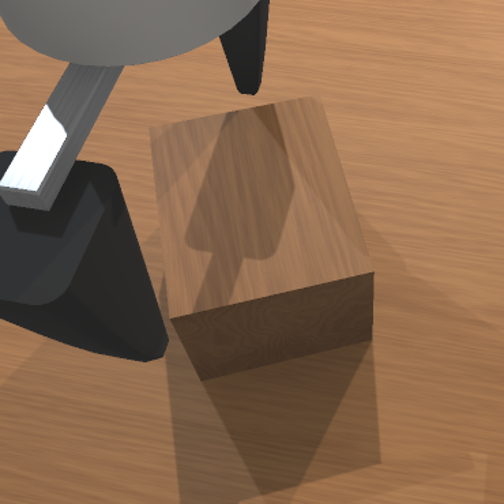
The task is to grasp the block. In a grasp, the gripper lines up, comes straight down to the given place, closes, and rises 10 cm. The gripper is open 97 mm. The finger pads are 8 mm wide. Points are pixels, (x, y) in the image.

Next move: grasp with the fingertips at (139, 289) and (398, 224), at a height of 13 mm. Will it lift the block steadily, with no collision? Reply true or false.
true
